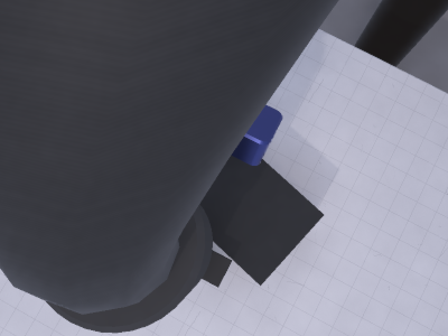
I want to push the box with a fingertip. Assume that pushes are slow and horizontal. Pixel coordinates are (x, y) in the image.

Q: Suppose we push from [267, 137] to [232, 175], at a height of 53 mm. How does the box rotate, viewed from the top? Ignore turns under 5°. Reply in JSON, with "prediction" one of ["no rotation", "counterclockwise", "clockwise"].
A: {"prediction": "counterclockwise"}
